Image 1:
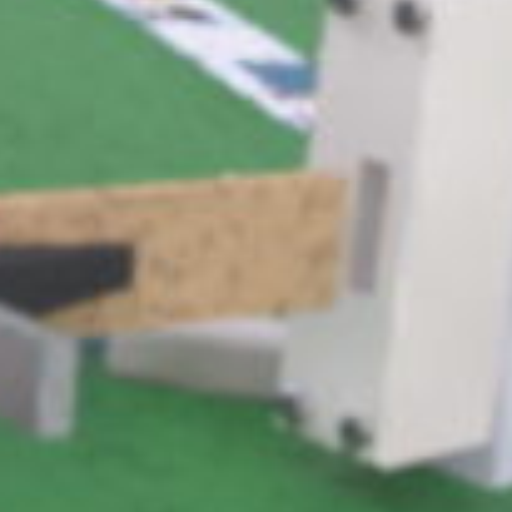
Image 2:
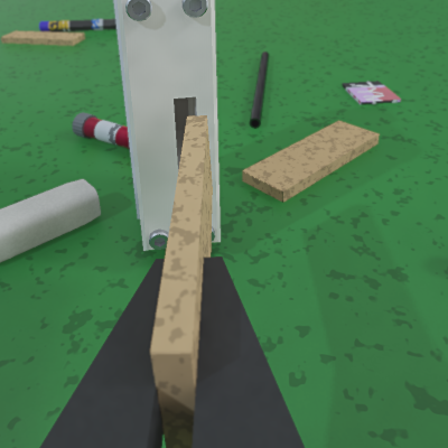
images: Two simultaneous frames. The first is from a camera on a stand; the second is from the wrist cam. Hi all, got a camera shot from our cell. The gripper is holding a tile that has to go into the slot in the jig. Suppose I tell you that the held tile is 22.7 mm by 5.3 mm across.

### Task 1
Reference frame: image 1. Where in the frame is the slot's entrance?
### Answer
(367, 227)
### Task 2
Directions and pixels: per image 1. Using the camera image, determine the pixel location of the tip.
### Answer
(333, 238)
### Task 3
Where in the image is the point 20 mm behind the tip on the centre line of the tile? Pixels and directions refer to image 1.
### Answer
(240, 247)
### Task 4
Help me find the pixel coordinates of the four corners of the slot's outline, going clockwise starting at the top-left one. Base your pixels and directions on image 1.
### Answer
(362, 155), (390, 165), (373, 299), (344, 289)
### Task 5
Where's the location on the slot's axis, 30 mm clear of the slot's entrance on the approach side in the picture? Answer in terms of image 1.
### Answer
(250, 247)
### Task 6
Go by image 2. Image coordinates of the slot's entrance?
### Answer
(186, 135)
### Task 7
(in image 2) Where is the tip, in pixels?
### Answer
(200, 153)
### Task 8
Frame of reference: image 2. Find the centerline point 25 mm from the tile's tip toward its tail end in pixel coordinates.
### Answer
(195, 207)
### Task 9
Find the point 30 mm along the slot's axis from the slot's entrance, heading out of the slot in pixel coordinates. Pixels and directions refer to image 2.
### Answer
(199, 190)
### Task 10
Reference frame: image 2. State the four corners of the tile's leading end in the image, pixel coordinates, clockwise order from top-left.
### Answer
(187, 115), (207, 114), (212, 188), (193, 189)
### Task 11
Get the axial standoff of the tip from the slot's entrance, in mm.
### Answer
12
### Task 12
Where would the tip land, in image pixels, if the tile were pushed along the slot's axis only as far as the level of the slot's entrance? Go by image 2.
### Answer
(195, 134)
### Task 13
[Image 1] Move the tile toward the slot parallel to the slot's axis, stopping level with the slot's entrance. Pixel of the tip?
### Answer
(378, 231)
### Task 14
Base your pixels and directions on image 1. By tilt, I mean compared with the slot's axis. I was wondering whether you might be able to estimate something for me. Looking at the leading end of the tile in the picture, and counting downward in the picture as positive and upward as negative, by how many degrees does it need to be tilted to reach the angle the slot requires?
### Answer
-3°
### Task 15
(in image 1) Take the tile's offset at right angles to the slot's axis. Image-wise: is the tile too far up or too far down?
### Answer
Too far down
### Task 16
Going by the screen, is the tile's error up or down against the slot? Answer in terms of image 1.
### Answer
The error is down on the screen.
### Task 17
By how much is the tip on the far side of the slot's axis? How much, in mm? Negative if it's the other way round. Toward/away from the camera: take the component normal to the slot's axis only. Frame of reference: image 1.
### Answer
-2
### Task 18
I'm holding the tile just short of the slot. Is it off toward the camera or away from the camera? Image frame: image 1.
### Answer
It's off toward the camera.
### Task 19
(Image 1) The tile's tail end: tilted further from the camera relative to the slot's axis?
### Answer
Yes
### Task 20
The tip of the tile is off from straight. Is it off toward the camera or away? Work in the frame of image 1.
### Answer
toward
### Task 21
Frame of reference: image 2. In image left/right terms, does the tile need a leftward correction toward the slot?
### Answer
Yes
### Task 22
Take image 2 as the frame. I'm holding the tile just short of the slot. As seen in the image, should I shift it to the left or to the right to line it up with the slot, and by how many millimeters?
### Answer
To the left, 2 mm
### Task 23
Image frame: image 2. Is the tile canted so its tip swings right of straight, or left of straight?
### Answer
Right
